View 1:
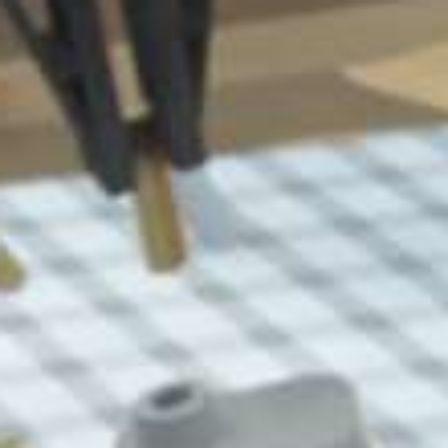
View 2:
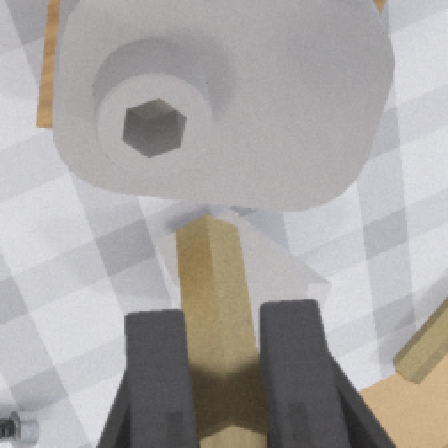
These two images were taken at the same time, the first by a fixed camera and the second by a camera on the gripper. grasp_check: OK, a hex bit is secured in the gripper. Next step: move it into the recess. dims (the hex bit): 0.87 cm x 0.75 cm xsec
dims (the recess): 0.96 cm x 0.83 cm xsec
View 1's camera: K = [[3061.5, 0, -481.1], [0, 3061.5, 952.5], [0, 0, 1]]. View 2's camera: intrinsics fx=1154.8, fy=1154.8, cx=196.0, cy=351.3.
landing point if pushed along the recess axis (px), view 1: (194, 389)
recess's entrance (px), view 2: (154, 128)
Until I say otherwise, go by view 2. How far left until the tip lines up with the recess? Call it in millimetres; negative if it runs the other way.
+5
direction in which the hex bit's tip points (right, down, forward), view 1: [0.31, 0.76, 0.57]
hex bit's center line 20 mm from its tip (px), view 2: (221, 357)
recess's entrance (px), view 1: (171, 398)
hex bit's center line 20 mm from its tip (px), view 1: (146, 174)
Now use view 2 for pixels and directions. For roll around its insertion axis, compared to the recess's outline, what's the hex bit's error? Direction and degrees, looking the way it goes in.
Counterclockwise 12.8°
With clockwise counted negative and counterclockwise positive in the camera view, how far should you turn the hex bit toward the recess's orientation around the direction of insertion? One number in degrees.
-12.8°
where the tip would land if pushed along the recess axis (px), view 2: (190, 124)
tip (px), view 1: (167, 266)
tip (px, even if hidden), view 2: (206, 240)
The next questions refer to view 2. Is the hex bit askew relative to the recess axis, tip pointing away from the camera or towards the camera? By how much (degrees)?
towards, 3.1 degrees
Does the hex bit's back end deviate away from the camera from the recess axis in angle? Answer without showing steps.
yes
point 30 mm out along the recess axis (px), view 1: (139, 261)
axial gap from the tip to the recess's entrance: 27 mm
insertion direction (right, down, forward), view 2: [-0.08, -0.66, 0.75]
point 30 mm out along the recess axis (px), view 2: (166, 259)
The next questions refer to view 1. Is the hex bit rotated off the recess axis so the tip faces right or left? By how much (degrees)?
left, 0.4 degrees
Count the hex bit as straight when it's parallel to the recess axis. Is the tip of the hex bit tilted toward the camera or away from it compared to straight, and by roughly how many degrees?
Away from the camera, 3.1°
